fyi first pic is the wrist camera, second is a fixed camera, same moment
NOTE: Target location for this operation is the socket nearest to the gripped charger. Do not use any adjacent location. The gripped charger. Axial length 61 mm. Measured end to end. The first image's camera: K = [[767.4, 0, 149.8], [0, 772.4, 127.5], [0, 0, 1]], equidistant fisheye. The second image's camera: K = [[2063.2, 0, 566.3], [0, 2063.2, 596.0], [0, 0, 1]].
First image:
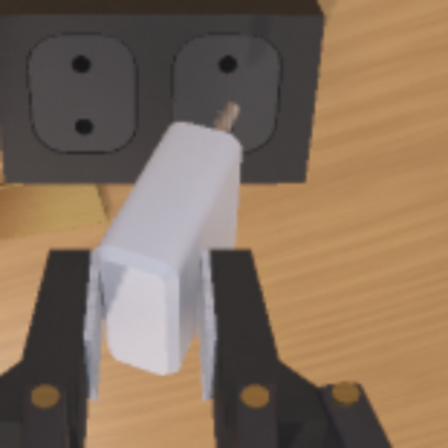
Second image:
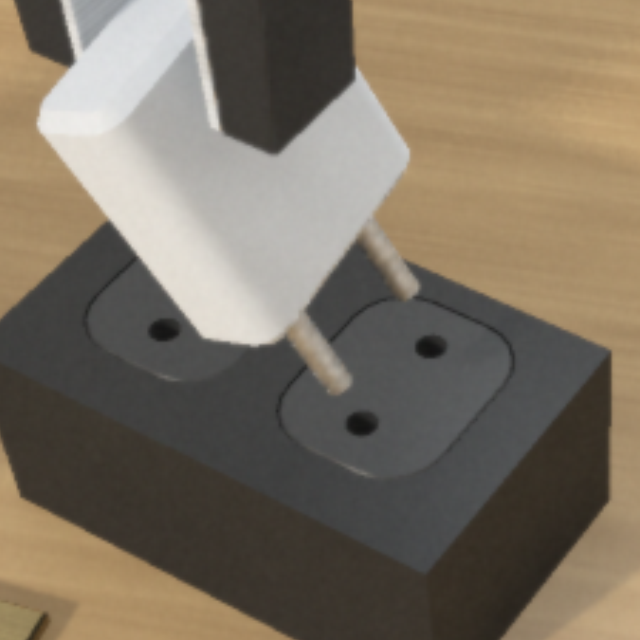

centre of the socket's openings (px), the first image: (226, 96)
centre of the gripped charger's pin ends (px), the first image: (230, 136)
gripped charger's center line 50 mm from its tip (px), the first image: (156, 281)
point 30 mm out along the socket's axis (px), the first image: (236, 158)
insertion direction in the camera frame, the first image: [0.00, -0.52, 0.86]
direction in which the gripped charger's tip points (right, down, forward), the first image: [0.38, -0.61, 0.69]
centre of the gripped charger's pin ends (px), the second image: (375, 339)
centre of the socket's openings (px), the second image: (397, 384)
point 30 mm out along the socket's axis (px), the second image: (381, 242)
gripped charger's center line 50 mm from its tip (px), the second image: (194, 83)
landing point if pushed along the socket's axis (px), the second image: (382, 401)
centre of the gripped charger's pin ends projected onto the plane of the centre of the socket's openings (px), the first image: (225, 109)

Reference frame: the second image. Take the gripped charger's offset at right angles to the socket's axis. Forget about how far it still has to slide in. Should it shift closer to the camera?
No

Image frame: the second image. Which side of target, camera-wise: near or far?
Near.

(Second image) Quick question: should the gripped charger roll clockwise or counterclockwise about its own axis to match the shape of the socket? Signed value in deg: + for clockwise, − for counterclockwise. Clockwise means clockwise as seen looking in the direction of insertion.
0

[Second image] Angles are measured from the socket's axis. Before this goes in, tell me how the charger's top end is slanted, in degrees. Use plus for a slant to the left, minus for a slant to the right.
+23°

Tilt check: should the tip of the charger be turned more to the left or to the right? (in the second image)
left

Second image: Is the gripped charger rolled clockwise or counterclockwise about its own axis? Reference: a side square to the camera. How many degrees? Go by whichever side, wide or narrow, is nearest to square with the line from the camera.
counterclockwise, 31°

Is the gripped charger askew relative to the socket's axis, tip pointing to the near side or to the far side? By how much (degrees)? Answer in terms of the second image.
near side, 7°

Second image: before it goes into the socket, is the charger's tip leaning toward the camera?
yes

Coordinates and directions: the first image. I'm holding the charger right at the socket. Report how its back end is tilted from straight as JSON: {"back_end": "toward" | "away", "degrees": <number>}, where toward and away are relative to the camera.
{"back_end": "away", "degrees": 5}

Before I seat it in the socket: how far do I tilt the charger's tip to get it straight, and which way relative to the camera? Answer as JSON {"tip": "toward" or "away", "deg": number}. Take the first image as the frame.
{"tip": "away", "deg": 5}
